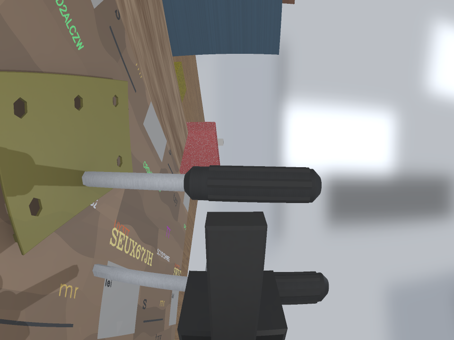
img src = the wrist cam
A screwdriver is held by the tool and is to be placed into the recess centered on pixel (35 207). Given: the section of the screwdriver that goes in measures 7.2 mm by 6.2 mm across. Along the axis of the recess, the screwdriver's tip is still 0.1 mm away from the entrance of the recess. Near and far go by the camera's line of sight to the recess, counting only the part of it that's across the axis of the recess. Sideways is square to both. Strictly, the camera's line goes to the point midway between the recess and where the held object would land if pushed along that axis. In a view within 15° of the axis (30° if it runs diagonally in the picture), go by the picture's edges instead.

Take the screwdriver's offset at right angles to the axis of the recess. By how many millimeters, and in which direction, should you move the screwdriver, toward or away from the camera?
48.3 mm toward the camera
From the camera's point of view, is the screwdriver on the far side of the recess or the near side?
The far side
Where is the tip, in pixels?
(95, 269)
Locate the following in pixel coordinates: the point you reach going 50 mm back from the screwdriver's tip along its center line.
(189, 284)
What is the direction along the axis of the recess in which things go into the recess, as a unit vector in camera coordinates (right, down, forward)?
[-1.00, -0.02, 0.08]
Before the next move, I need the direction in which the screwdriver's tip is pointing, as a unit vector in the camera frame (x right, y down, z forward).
[-1.00, -0.02, 0.08]
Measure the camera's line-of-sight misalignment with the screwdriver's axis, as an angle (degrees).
57°
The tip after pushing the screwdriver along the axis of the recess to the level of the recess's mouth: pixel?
(95, 269)
